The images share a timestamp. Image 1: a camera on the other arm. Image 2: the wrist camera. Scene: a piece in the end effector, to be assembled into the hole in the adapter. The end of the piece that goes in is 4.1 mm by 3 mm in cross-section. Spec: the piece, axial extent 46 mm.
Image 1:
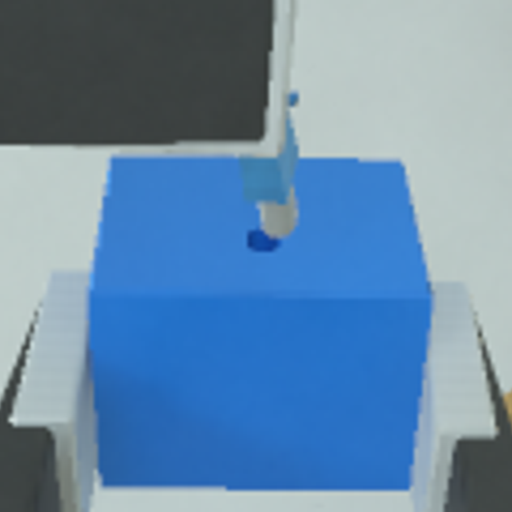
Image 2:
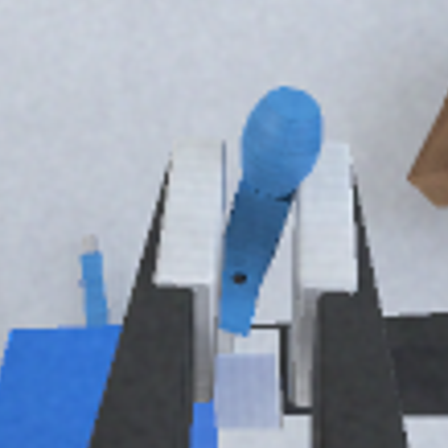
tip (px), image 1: [280, 221]
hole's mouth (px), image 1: [263, 240]
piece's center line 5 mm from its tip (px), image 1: [273, 183]
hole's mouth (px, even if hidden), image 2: [122, 408]
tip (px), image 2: [219, 343]
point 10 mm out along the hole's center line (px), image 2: [110, 359]
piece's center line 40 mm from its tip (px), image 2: [281, 142]
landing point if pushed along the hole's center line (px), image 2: [227, 398]
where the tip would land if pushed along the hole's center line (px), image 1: [276, 320]
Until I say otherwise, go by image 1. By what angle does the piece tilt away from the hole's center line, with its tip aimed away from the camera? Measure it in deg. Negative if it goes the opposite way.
16
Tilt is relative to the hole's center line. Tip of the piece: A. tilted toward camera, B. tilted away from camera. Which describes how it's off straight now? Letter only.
B
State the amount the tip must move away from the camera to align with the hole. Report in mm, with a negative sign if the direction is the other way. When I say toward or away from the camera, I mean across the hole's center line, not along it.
14.6
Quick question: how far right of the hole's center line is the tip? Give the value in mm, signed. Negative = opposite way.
1.6
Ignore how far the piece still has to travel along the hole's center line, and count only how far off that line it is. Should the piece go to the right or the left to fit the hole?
It should go to the left.
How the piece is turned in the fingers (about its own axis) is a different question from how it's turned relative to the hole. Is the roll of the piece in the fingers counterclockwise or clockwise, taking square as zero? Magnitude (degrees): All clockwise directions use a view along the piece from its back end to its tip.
Can't tell exactly from this view: probably between 24 degrees clockwise and 9 degrees counterclockwise. A closer look or another angle would help.
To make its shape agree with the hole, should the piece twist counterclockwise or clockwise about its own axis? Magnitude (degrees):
Can't tell exactly from this view: somewhere between 17 degrees clockwise and 16 degrees counterclockwise. I'd look again from closer, or from another side.
